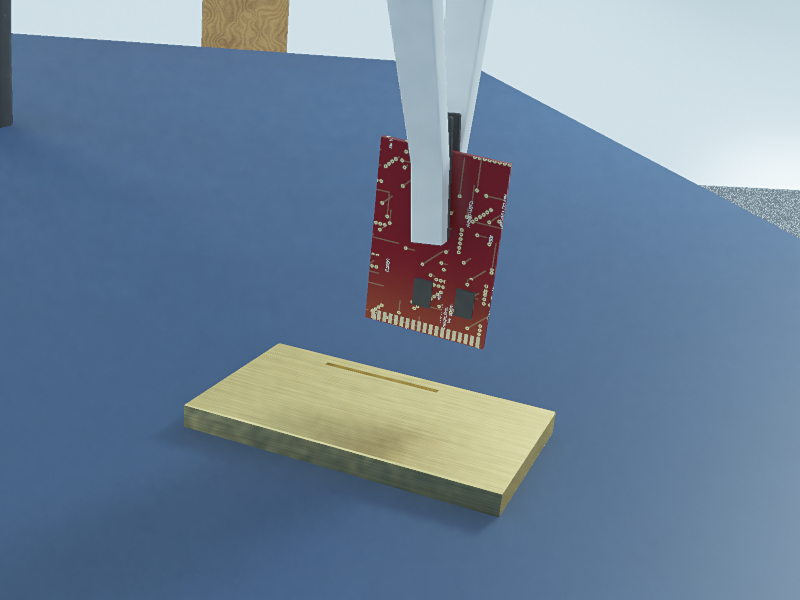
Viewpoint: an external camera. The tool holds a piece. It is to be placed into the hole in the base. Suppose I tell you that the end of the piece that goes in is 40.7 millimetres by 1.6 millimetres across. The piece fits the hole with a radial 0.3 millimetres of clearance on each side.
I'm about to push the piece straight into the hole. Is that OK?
Not yet. Tilt the piece's tail end 9 degrees away from the camera, pivoting on its leading end. Shift the piece 12.7 mm left and 9.1 mm away from the camera. Then guide it straight in.
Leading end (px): (423, 332)
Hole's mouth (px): (380, 377)
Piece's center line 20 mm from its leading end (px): (430, 277)
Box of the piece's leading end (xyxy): [365, 315, 483, 349]
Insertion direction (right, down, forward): [-0.09, 0.94, 0.33]
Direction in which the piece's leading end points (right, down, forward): [-0.09, 0.87, 0.48]
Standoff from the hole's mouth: 21.3 mm
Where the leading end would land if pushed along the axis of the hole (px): (417, 391)
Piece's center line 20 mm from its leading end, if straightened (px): (430, 273)
